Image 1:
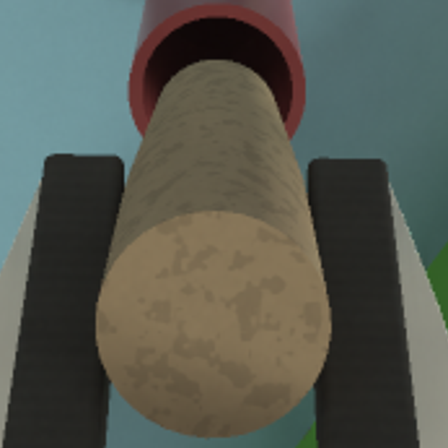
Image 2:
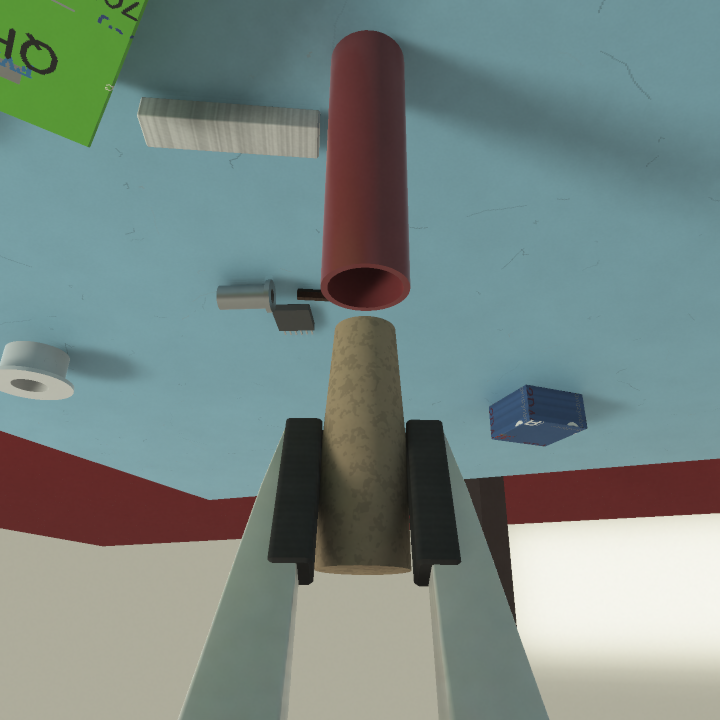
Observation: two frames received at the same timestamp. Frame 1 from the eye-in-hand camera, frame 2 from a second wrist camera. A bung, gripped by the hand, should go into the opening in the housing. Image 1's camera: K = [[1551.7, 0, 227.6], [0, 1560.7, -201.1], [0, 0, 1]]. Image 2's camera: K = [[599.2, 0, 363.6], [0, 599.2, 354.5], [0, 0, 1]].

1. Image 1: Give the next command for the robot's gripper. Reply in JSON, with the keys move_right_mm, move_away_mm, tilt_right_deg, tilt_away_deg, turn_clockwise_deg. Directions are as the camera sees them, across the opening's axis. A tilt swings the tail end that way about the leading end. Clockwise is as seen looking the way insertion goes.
{"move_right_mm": 0.0, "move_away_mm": 0.0, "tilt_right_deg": 0, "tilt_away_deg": 0, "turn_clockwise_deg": 0}
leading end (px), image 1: [216, 119]
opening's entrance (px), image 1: [217, 91]
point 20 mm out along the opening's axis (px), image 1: [216, 156]
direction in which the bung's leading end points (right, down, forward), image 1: [0.00, -0.11, 0.99]
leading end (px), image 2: [365, 330]
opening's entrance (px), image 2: [365, 288]
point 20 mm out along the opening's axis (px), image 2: [364, 379]
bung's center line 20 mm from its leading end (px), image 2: [364, 427]
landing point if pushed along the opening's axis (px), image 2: [365, 288]
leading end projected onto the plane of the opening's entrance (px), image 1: [217, 90]
